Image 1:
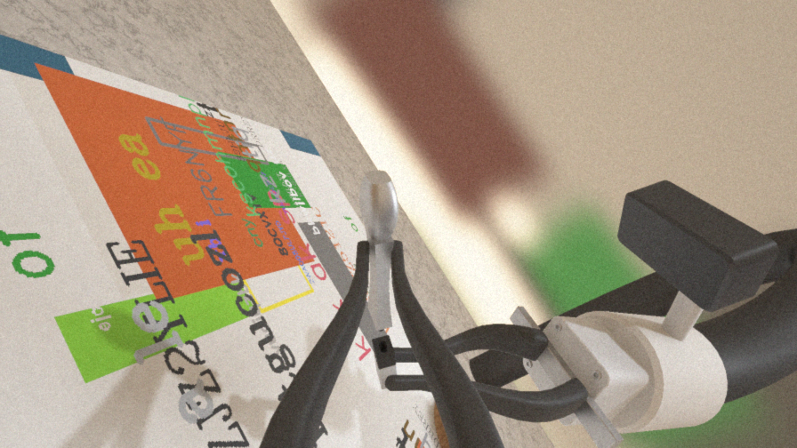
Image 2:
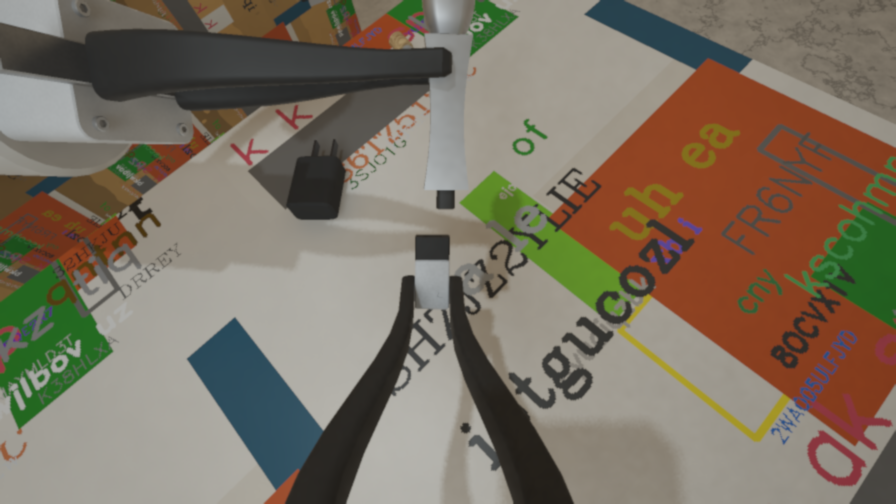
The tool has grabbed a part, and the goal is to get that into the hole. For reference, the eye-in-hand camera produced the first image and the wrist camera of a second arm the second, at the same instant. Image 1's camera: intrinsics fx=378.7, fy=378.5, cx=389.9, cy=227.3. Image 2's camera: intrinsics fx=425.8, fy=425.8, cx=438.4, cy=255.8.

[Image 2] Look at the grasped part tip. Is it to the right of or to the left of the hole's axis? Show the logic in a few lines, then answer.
Leading end at (445, 208), hole at (432, 235)
Gap along the axis ≈ 8.9 mm
Pushed straight in, it lands at (445, 236)
Its miss has a component of 12.5 px right
Scale that way ≈ 3.03 px/mm
Offset = 12.5 / 3.03 = 4.1 mm
Answer: right

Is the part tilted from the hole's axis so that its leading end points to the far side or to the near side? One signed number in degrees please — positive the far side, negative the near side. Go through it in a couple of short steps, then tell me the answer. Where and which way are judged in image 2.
If it were straight, the part would be seen about 87° from end-on
It's seen about 83° from end-on
Its tail end leans 87 - 83 = 4° to the near side, so its leading end points to the far side
Answer: 4

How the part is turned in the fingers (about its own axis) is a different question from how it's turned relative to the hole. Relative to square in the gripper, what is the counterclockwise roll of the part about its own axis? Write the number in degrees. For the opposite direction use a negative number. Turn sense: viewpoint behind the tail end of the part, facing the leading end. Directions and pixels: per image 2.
17

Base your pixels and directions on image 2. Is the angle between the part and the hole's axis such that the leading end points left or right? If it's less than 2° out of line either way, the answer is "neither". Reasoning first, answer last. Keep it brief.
Leading end at (445, 208)
50 mm back along its center line: (447, 42)
If it were straight, that would be at (447, 45)
The difference has a component of 0.0 px right
At about 3.29 px/mm, that's 0.0 / 3.29 = 0.0 mm
Its tail end leans asin(0.0 / 50) = 0° that way
Answer: neither
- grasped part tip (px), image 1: (379, 326)
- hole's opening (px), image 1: (383, 346)
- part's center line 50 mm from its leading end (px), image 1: (378, 234)
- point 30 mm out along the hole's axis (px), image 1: (377, 300)
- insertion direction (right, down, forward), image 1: [0.07, 0.81, 0.59]
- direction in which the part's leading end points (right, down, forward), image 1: [-0.01, 0.82, 0.57]
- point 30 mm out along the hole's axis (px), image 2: (433, 142)
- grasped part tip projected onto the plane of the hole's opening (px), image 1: (381, 339)
